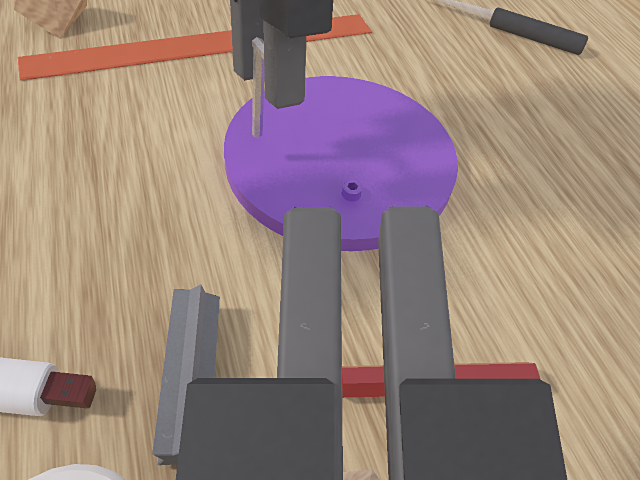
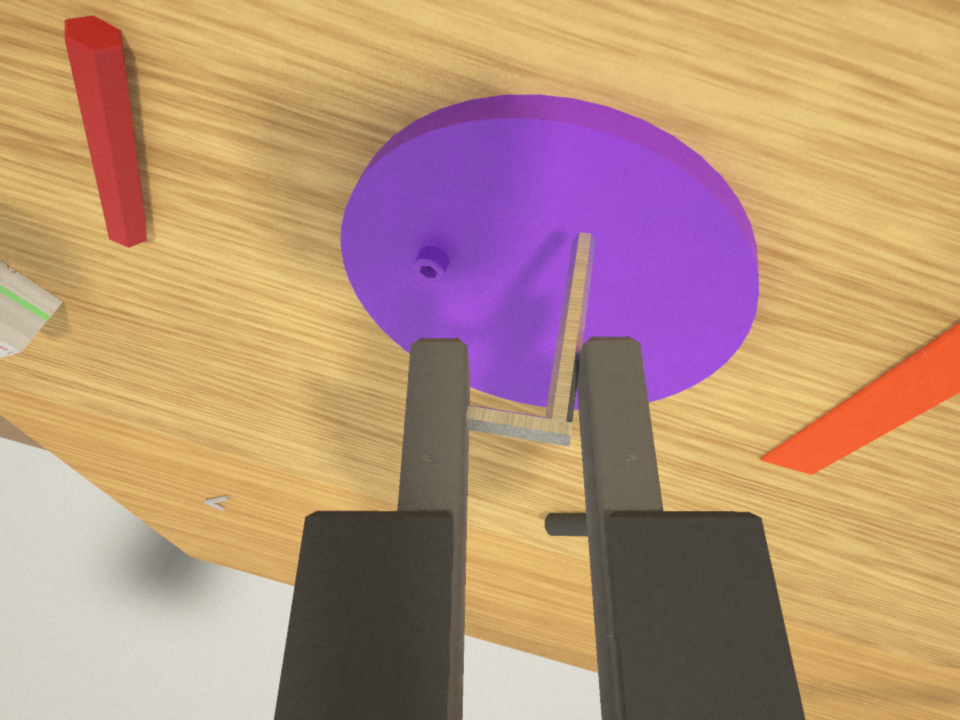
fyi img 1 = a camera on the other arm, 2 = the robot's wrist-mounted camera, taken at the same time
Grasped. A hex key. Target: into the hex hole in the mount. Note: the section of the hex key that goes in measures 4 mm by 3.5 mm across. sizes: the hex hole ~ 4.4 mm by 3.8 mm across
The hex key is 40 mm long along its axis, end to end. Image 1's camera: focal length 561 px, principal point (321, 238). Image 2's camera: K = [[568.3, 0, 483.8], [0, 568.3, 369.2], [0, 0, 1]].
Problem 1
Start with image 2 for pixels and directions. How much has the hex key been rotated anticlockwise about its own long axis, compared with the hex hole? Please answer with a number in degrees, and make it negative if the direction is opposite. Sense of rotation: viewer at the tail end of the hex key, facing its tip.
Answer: -12
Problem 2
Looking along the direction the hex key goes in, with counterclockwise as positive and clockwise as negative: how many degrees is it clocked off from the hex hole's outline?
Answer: -12°
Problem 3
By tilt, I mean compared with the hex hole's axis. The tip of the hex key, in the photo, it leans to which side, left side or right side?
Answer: left
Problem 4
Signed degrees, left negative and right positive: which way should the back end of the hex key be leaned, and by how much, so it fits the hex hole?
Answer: -3°
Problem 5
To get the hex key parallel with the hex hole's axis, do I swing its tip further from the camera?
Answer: yes
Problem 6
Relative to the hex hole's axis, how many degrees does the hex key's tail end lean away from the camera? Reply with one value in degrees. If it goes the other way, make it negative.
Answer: 2
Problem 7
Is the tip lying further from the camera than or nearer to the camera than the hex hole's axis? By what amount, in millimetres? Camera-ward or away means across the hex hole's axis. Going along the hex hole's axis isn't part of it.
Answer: 30.5 mm nearer
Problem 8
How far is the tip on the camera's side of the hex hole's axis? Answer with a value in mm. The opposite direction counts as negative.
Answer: 30.5
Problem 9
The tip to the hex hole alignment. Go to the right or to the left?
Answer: left
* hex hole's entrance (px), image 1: (352, 186)
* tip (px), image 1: (257, 135)
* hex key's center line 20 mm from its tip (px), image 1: (258, 90)
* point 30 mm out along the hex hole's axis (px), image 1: (363, 125)
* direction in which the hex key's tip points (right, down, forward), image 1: [-0.10, 0.66, 0.74]
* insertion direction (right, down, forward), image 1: [-0.08, 0.62, 0.78]
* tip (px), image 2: (584, 239)
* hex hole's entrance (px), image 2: (428, 272)
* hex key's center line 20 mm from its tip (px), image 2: (571, 331)
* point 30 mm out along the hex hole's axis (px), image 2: (385, 381)
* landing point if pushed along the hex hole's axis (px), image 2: (589, 211)
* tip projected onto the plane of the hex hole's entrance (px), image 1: (257, 148)
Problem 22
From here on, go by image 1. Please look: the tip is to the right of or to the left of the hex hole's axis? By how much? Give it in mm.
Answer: 37.9 mm left
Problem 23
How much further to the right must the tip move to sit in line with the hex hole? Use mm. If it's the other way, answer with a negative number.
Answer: 37.9
